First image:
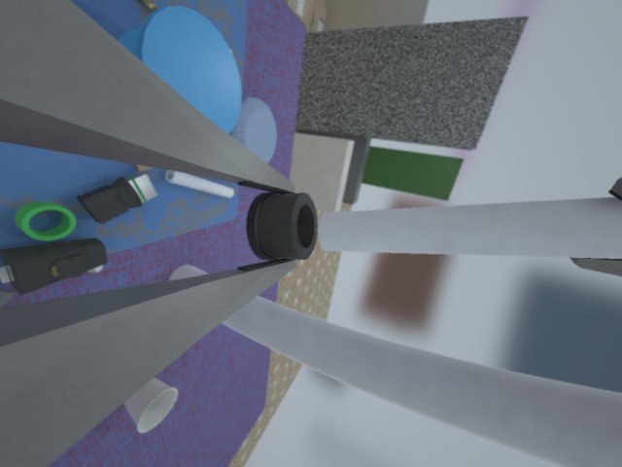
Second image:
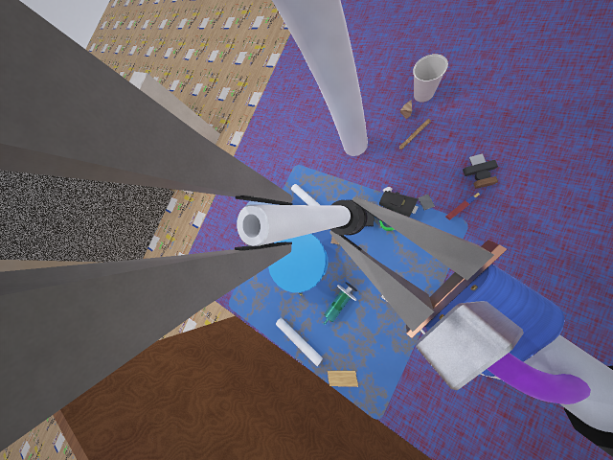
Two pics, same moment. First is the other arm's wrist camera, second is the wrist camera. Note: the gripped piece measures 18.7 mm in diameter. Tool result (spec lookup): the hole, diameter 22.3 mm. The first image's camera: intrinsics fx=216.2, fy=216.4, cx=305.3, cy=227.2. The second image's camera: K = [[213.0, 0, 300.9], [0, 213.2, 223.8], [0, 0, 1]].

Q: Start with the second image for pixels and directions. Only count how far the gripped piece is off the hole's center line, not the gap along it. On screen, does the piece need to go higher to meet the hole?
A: No
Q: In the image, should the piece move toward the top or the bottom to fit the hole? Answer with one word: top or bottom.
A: bottom
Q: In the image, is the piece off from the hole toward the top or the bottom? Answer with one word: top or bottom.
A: top
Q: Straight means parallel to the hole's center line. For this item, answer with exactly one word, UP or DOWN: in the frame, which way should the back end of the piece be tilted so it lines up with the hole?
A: UP
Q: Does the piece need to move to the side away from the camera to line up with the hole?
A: Yes
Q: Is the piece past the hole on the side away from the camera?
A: No
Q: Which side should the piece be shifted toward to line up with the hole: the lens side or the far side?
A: the far side
